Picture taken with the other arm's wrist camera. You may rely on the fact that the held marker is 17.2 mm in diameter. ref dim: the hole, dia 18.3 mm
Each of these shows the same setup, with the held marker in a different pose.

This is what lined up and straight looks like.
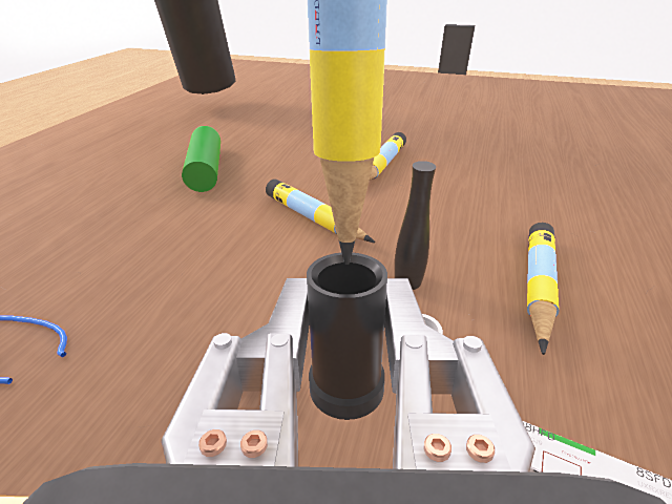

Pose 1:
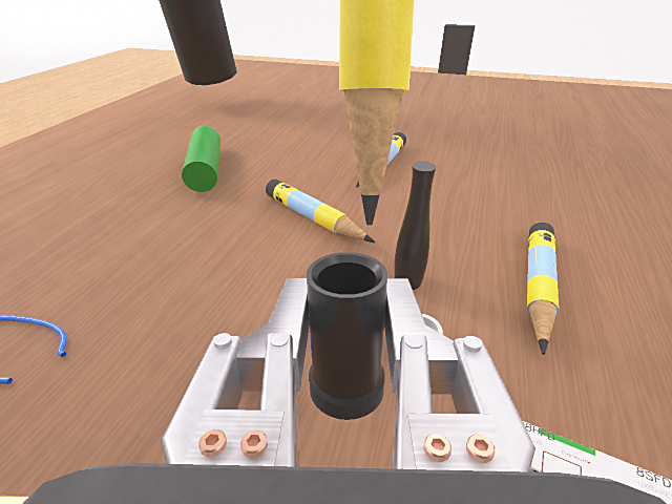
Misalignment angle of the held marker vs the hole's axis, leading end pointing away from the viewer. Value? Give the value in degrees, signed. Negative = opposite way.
-11
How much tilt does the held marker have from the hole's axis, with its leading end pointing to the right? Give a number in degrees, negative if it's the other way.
0

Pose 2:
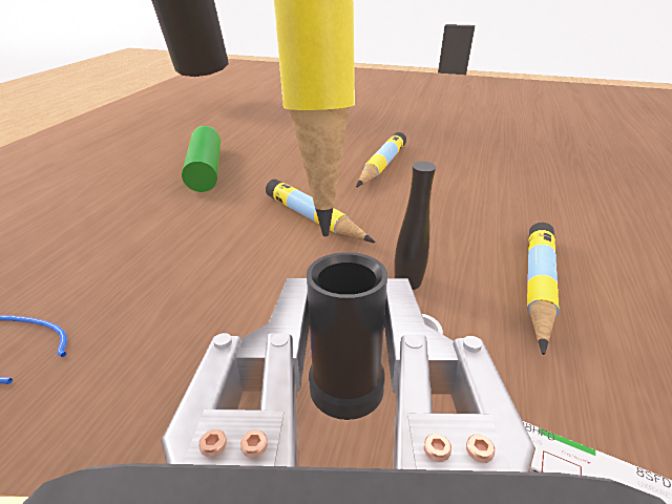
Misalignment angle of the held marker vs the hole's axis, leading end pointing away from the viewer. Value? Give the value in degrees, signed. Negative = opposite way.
-4
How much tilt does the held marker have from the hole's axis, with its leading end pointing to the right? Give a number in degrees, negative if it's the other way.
1

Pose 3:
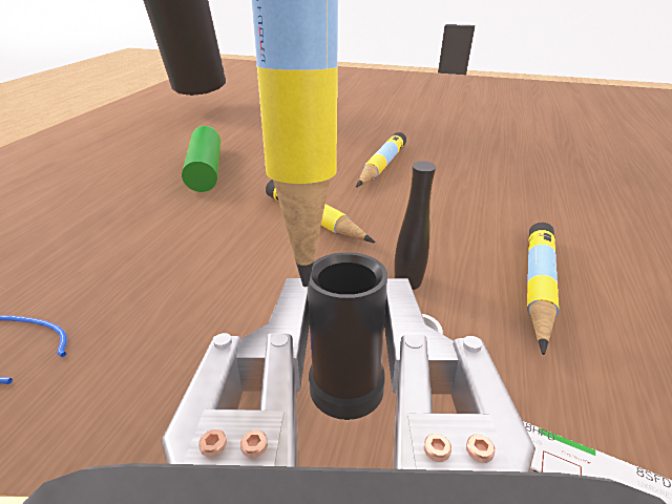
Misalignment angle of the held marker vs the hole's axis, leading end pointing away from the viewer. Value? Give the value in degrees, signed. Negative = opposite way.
0
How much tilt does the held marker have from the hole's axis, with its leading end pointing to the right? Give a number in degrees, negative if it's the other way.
-1

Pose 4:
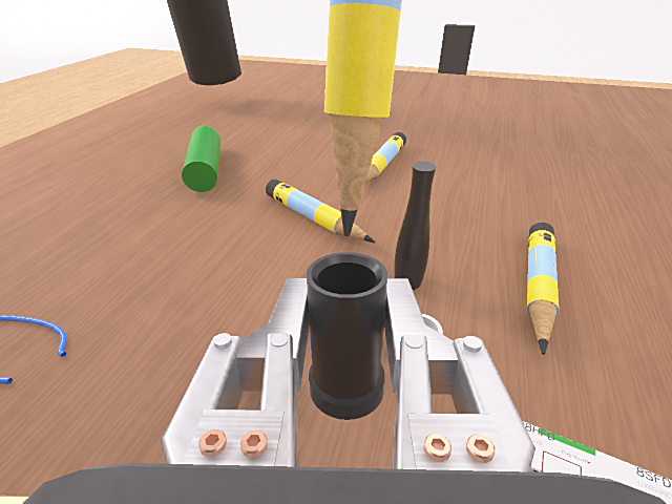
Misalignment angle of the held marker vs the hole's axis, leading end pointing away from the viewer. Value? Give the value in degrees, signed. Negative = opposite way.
-8
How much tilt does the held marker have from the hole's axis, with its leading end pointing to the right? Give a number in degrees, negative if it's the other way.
-4

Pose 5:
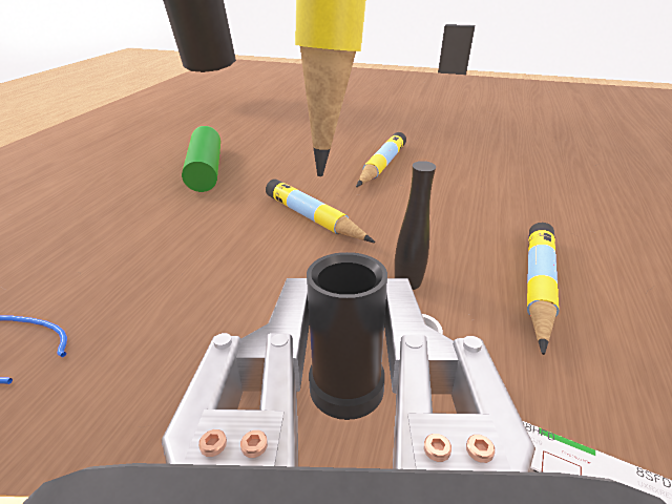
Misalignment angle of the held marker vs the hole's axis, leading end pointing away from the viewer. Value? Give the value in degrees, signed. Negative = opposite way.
-2
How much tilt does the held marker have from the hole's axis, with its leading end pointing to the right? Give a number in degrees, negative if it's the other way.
-5

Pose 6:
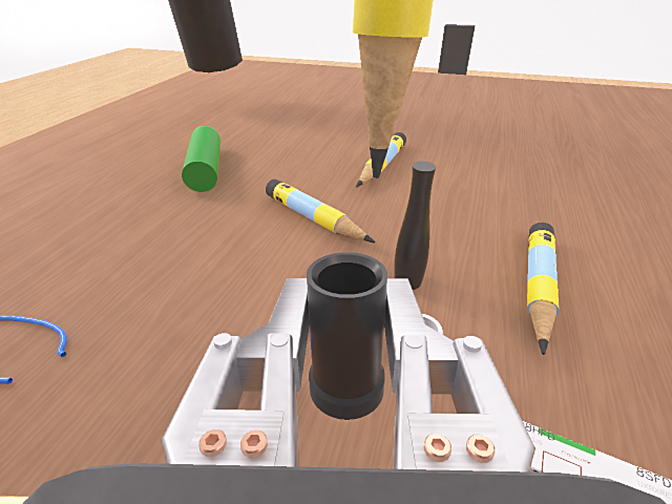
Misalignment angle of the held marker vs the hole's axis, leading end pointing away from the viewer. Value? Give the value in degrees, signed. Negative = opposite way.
1
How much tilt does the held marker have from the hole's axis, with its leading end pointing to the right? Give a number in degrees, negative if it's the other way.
-3

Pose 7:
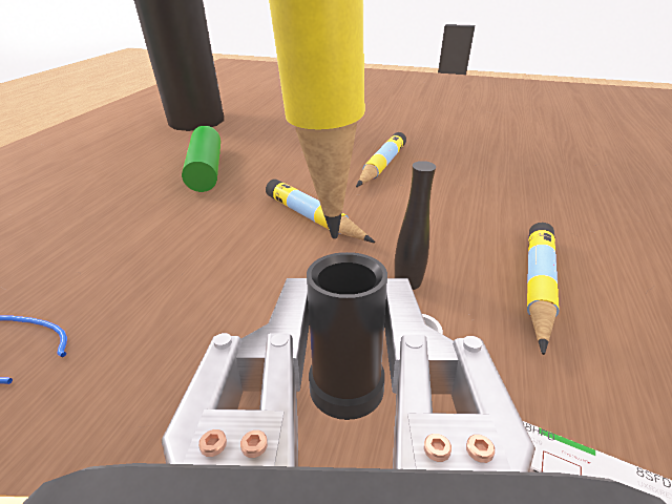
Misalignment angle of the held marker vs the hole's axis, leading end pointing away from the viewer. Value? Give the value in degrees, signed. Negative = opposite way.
10
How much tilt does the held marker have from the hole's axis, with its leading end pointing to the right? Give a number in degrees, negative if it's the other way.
3
